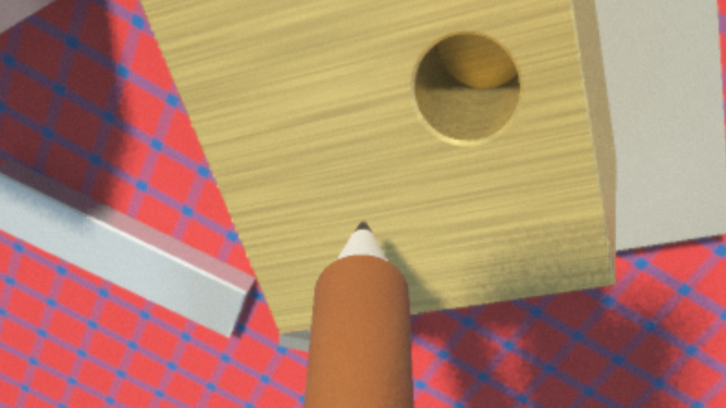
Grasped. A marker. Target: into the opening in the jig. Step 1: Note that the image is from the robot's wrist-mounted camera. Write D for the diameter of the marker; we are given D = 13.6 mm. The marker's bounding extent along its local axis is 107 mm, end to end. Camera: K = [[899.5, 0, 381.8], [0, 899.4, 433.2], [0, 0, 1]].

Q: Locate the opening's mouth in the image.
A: [466, 90]
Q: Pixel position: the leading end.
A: [363, 225]
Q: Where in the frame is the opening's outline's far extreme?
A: [445, 138]
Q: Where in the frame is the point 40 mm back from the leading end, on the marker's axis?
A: [359, 385]
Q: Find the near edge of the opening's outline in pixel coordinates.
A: [487, 39]
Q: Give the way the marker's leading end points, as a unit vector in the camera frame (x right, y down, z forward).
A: [0.00, -0.67, 0.74]
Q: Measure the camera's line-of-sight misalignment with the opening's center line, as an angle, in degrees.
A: 21 degrees
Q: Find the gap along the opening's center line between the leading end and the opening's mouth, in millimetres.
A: 15.5 mm
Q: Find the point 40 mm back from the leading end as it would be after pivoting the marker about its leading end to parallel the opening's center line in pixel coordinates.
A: [295, 374]
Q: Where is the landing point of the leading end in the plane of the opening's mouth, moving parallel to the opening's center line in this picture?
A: [382, 182]
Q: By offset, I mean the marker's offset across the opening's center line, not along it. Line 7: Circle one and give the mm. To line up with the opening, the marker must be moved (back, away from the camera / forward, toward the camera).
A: Forward, toward the camera, 20.2 mm
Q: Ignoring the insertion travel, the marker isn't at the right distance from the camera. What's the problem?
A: It's too far from the camera.
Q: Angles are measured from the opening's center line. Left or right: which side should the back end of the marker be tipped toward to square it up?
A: Left
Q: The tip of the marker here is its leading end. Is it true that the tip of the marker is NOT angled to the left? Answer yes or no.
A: no
